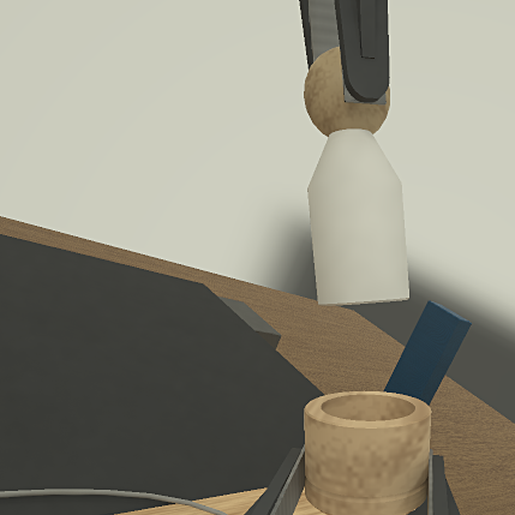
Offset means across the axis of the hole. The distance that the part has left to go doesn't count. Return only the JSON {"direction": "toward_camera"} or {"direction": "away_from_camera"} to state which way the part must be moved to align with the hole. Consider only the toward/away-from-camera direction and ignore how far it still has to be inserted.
{"direction": "toward_camera"}

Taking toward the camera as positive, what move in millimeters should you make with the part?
4.0 mm

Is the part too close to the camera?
No.

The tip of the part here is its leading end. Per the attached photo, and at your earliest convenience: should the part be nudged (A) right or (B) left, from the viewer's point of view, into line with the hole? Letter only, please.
A

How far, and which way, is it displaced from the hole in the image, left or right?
1.6 mm left

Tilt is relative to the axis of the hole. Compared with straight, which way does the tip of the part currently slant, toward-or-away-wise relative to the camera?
Toward the camera

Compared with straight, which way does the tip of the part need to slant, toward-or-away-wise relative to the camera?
Away from the camera

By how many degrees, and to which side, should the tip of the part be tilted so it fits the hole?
5.8° to the left

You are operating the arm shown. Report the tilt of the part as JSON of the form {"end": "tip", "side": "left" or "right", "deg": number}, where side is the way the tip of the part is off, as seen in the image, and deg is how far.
{"end": "tip", "side": "right", "deg": 5.8}
